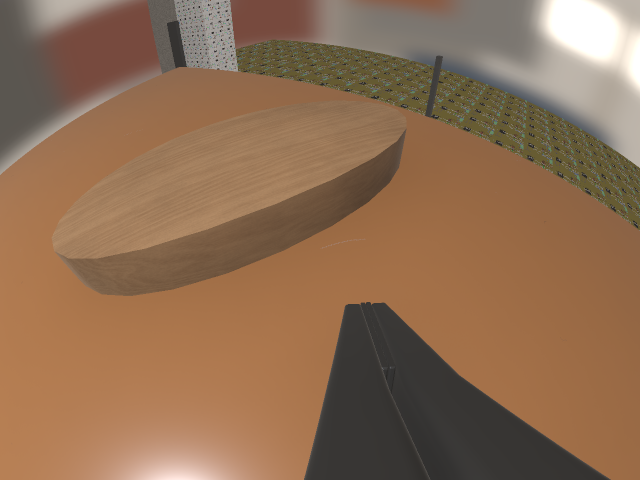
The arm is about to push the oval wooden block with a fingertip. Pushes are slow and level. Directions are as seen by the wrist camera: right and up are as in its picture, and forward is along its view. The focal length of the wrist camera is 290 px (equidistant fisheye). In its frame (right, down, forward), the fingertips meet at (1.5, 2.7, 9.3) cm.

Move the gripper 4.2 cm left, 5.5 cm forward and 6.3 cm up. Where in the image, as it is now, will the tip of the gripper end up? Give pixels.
(268, 170)

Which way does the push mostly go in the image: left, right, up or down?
up

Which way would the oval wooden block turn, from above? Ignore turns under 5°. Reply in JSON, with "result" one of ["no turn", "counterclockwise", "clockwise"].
{"result": "counterclockwise"}
